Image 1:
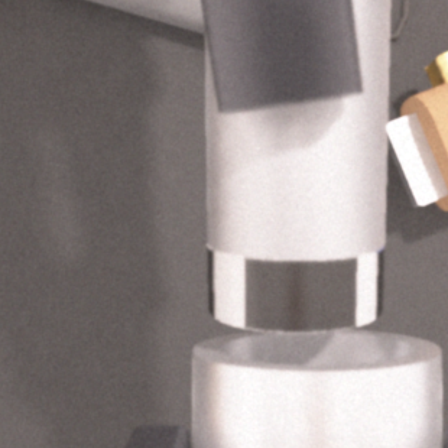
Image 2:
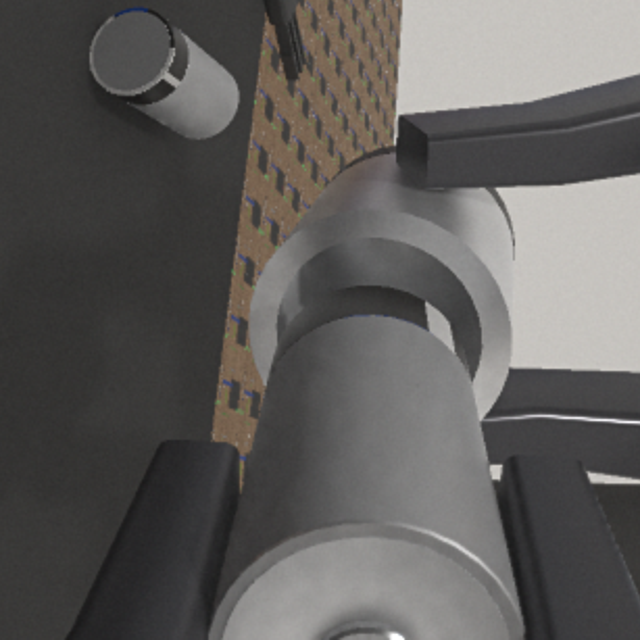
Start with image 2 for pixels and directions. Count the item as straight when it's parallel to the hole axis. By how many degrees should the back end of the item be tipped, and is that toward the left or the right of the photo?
8°, toward the left.
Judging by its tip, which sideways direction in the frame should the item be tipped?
Right
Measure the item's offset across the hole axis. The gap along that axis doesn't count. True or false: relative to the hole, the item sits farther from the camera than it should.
True
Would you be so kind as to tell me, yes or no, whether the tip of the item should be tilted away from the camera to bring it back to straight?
No
